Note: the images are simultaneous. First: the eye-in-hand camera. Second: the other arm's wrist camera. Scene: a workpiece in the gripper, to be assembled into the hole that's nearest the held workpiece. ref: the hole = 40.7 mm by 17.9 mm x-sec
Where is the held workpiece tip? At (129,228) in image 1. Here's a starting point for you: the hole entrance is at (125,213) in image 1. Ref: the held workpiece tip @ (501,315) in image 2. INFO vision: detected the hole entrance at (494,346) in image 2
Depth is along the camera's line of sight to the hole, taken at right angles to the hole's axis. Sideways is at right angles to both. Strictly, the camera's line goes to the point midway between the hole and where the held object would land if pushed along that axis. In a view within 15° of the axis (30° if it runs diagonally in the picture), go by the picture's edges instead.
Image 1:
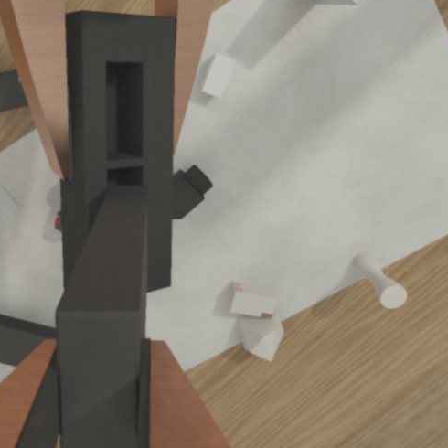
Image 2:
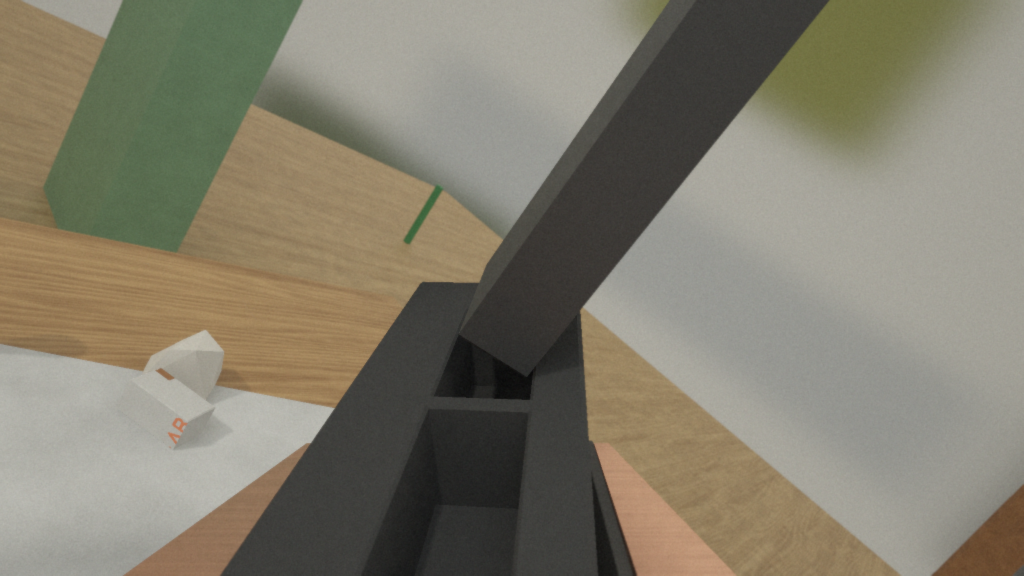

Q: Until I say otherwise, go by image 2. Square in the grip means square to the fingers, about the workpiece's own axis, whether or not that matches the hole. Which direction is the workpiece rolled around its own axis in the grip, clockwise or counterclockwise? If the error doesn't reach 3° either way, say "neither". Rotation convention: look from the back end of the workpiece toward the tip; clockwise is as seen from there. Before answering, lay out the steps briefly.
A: Across its tip, its midline runs from (475,299) to (527,332)
Square in the fingers, that would run from (475,299) to (527,332)
So it's rolled about 0°
=> neither

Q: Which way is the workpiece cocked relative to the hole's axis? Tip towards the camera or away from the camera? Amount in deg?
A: away, 7°

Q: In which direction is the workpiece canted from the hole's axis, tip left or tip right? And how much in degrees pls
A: left, 34°

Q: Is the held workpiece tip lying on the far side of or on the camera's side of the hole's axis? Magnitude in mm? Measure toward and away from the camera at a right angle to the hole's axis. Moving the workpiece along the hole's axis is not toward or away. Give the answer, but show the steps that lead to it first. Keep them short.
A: Image 2: tip at (501,315), hole at (494,346)
Image 1: tip at (129,228), hole at (125,213)
Let g be the gap along the axis, d the offset away from image 2's camera, and s the offset to the right in image 2
s ≈ 1.9 mm
In image 2 it looks 6.7 mm out along the axis: 0.89 g + 0.45 d = 6.7
In image 1 it looks 5.2 mm across the axis (down is positive): 0.82 d + 0.57 s = 5.2
Solving: g = 5.0 mm, d = 5.0 mm
=> far side, 5.0 mm

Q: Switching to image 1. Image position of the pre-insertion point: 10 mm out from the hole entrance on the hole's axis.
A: (138,218)

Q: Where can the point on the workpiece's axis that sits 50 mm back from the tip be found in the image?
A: (122,267)

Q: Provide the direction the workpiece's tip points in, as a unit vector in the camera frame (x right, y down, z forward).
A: [0.01, -0.18, 0.98]

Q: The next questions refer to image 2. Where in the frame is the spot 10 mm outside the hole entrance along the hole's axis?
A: (492,303)

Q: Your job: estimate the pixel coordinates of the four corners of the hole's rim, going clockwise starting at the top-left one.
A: (468,309), (539,310), (530,398), (432,394)

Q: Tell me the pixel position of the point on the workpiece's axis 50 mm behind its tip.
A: (645,122)

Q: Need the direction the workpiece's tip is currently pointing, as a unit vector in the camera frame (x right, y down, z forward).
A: [-0.55, 0.75, 0.37]

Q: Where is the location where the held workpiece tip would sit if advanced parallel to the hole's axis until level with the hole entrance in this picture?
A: (502,336)

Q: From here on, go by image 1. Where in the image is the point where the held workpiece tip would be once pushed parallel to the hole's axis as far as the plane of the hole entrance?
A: (123,225)
